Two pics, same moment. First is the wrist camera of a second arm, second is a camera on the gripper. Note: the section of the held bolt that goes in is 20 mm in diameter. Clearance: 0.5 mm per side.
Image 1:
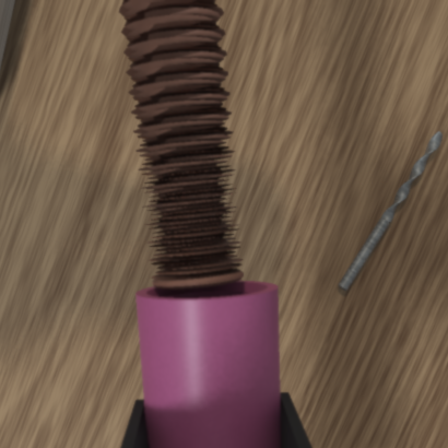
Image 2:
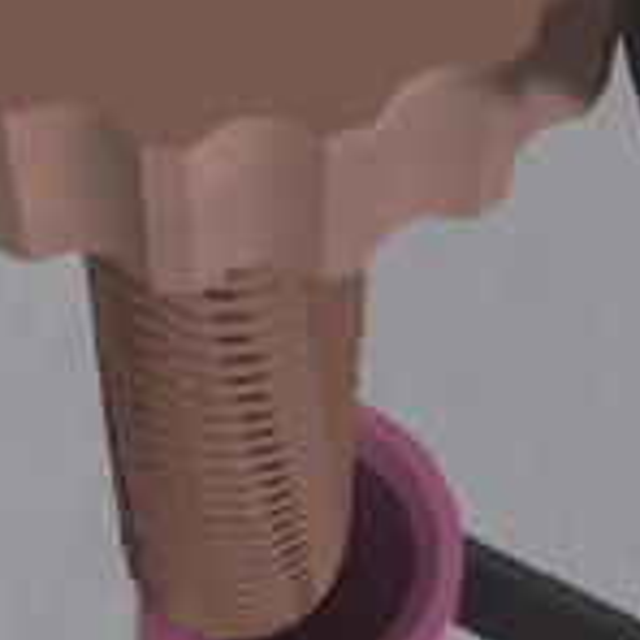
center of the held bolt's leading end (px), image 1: [198, 282]
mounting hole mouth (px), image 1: [206, 289]
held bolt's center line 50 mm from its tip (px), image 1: [172, 19]
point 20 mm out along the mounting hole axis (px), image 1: [201, 186]
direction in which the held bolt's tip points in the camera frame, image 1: [0.09, 0.96, 0.27]
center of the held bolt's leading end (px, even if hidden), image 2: [234, 531]
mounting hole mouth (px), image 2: [299, 545]
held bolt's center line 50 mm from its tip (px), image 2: [227, 303]
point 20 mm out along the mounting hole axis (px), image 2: [308, 456]
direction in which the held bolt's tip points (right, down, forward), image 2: [0.00, 0.57, 0.82]
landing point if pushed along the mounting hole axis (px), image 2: [234, 534]
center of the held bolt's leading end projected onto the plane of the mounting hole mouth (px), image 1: [198, 286]
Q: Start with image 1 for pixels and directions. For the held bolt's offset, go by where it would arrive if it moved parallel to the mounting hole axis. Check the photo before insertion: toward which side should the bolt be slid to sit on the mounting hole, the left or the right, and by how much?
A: The right, 1.7 mm
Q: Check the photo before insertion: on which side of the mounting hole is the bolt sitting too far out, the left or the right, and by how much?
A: The left, 1.7 mm
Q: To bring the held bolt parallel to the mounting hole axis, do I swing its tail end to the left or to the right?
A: right
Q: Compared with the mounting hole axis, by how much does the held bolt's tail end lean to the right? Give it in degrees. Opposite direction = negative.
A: -2.7
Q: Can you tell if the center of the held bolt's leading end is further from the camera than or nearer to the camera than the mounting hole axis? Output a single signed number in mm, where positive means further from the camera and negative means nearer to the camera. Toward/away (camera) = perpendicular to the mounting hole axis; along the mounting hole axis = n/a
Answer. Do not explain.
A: 5.5
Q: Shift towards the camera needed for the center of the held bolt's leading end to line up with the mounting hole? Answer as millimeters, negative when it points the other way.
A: 5.5
